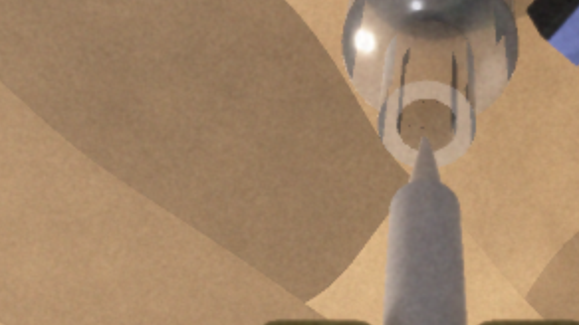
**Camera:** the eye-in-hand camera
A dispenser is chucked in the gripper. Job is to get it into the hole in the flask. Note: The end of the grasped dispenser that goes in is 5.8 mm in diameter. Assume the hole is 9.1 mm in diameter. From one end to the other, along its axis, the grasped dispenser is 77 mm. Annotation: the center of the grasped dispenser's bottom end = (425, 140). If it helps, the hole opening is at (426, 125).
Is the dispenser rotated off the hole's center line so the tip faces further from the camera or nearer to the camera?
further
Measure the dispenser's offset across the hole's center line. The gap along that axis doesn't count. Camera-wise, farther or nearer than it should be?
Nearer
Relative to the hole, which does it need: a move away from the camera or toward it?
away
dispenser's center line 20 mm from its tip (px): (425, 206)
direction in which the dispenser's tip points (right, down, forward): [0.00, -0.54, 0.84]
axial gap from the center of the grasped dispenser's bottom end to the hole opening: 9 mm
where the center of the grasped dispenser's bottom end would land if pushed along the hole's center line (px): (426, 108)
